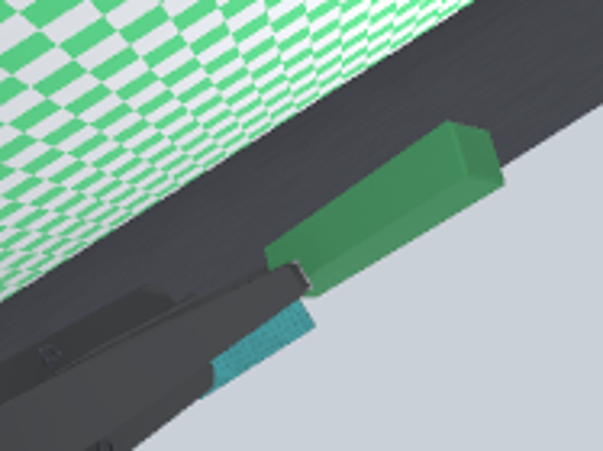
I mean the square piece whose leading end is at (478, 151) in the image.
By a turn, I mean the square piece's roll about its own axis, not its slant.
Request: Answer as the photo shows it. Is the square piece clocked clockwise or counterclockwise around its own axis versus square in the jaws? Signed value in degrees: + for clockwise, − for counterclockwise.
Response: 28
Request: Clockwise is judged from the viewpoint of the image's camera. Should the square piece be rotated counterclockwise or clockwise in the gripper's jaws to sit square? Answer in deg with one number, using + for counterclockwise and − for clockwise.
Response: 28
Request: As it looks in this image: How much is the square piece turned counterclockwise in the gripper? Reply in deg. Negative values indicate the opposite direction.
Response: -28
